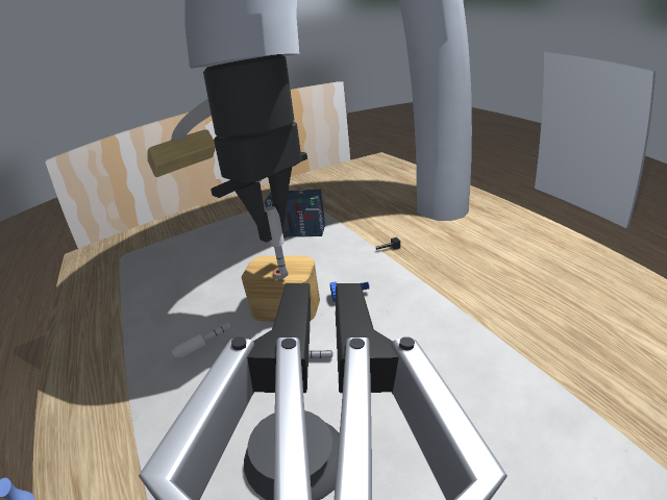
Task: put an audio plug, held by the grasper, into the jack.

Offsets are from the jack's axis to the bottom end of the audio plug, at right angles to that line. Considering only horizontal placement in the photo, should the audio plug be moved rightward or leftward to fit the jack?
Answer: It should be moved leftward.
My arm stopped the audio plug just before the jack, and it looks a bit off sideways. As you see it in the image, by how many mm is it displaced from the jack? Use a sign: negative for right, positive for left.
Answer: -2.5 mm
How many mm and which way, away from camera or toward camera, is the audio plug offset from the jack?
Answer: 9.3 mm toward the camera.
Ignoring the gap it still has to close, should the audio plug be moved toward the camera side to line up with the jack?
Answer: No
